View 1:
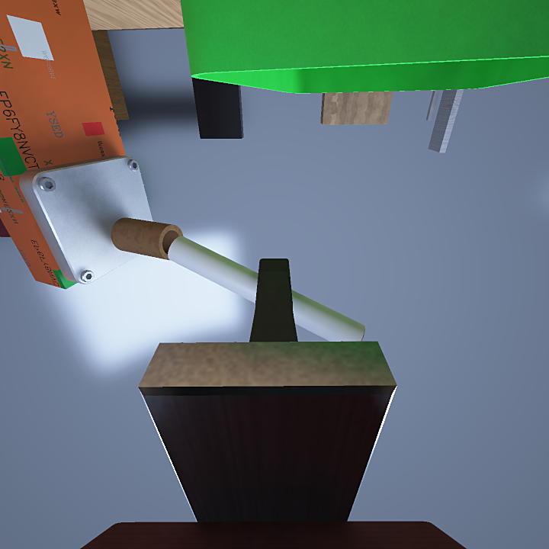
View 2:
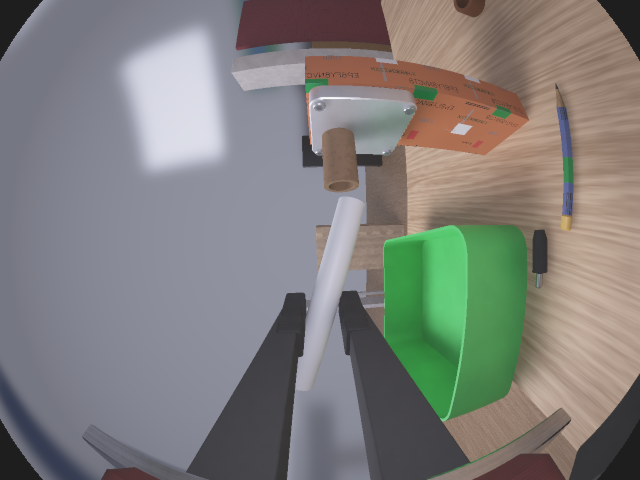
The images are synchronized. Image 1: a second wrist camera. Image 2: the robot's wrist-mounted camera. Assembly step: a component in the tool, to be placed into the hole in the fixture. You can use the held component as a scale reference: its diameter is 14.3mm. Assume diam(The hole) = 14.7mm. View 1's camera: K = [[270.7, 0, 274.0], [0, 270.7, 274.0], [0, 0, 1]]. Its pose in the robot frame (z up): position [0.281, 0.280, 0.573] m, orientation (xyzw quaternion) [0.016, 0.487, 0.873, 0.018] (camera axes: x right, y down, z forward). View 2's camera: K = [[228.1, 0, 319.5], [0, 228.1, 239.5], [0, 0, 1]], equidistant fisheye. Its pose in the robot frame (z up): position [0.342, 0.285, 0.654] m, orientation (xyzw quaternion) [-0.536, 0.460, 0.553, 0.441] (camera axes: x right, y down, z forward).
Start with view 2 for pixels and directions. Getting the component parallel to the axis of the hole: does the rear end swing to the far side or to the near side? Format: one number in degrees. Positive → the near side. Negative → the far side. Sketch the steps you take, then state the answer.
If it were straight, the component would be seen about 73° from end-on
It's seen about 71° from end-on
Its rear end leans 73 - 71 = 2° to the near side, so its tip points to the far side
Answer: -2

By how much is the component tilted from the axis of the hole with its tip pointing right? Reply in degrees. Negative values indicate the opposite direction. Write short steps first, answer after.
Tip at [351, 202]
50 mm back along its center line: [326, 294]
If it were straight, that would be at [356, 297]
The difference has a component of 29.6 px left
At about 1.97 px/mm, that's 29.6 / 1.97 = 15.0 mm
Its rear end leans asin(15.0 / 50) = 17° that way, so its tip points right
Answer: 17

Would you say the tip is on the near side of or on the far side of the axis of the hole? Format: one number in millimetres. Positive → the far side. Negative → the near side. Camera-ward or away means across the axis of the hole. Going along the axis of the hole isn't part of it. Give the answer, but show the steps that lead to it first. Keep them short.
View 2: tip at [351, 202], hole at [341, 186]
View 1: tip at [177, 248], hole at [172, 242]
Let g be the gap along the axis, d the offset away from view 2's camera, and s the offset to the right in view 2
s ≈ 5.2 mm
In view 2 it looks 8.6 mm out along the axis: 0.93 g + 0.36 d - 0.01 s = 8.6
In view 1 it looks 2.5 mm across the axis (down is positive): -0.62 d - 0.79 s = 2.5
Solving: g = 13.4 mm, d = -10.7 mm
Answer: -10.7
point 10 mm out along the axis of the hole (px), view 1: [186, 245]
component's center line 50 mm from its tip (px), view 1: [260, 289]
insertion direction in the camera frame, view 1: [-0.93, -0.18, 0.31]
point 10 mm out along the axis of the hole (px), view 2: [342, 202]
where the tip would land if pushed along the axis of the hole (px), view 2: [350, 179]
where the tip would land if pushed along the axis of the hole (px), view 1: [157, 244]
